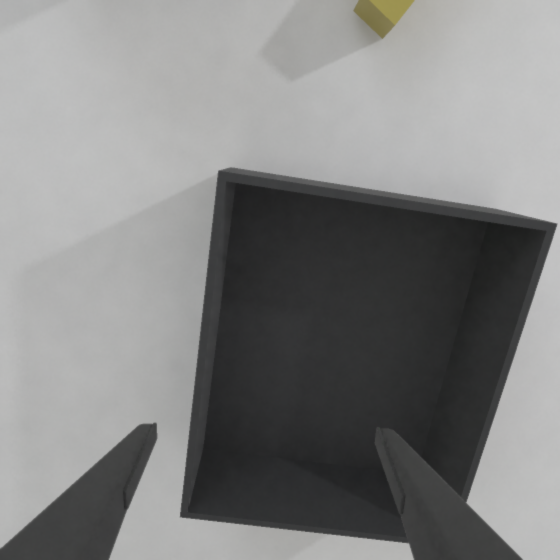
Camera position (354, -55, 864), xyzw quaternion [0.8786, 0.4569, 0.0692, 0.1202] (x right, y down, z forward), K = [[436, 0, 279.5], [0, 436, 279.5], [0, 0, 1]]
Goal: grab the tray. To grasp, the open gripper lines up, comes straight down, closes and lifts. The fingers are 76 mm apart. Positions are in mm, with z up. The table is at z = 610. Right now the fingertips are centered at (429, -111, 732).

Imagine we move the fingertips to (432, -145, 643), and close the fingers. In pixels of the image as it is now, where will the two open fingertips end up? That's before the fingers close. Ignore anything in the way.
(154, 368) and (291, 371)

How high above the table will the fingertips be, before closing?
33 mm

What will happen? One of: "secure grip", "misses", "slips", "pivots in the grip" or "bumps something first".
secure grip
